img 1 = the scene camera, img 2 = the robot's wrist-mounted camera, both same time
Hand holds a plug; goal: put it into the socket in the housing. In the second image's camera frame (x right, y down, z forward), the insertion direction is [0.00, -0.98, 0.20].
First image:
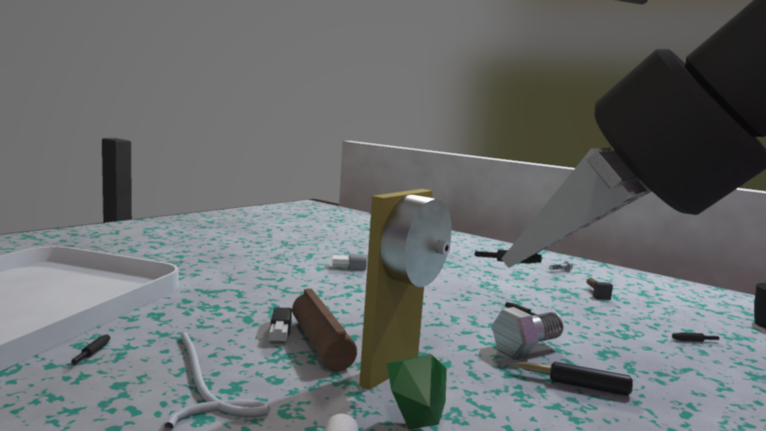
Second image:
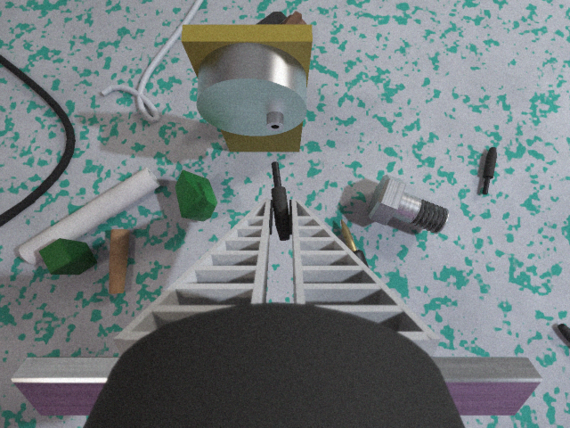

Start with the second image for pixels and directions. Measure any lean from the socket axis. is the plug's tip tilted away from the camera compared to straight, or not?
yes
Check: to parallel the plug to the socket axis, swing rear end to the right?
No
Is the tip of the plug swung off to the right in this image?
No.
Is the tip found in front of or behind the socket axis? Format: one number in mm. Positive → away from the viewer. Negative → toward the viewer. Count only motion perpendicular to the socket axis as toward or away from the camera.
-0.5
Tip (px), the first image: (475, 253)
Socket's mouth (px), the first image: (446, 248)
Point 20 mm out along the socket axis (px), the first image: (476, 254)
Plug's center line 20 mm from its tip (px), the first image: (508, 256)
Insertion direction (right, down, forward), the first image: [-0.81, -0.16, 0.56]
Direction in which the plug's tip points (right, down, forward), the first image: [-0.88, -0.04, 0.47]
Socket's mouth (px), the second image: (275, 126)
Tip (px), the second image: (274, 162)
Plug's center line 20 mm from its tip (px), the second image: (279, 201)
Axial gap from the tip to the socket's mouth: 19.1 mm
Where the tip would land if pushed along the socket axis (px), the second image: (275, 126)
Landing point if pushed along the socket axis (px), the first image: (446, 247)
